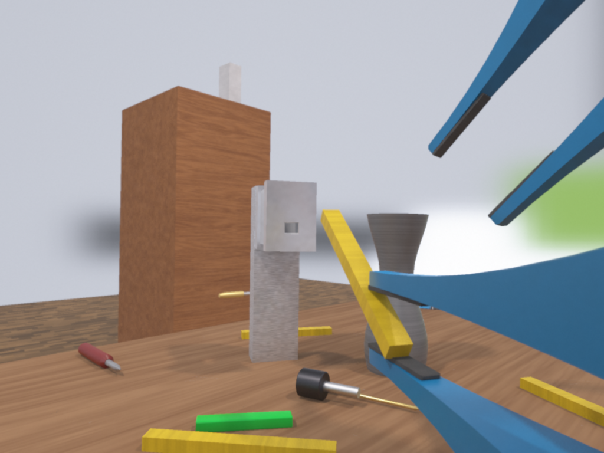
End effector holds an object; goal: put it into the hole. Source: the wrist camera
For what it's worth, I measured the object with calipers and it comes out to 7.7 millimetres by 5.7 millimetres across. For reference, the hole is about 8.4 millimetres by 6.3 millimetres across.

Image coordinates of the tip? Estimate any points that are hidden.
[329, 215]
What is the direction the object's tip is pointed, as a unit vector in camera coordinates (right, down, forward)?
[-0.22, -0.55, 0.80]
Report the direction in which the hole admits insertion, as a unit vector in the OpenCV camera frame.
[-0.27, 0.00, 0.96]
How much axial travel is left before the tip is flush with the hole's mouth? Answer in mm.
Can't tell exactly when looking along the axis: about 61 to 88 mm. A look from the side would settle it.
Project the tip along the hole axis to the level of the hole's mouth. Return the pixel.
[292, 218]
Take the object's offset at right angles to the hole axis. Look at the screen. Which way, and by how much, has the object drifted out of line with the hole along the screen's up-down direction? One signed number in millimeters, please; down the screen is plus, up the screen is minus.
-5.5 mm
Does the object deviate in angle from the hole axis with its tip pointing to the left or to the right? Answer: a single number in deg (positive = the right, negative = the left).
1
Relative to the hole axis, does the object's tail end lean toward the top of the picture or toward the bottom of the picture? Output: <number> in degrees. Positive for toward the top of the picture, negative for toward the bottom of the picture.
-34
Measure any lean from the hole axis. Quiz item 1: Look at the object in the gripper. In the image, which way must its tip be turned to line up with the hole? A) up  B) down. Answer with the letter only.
B
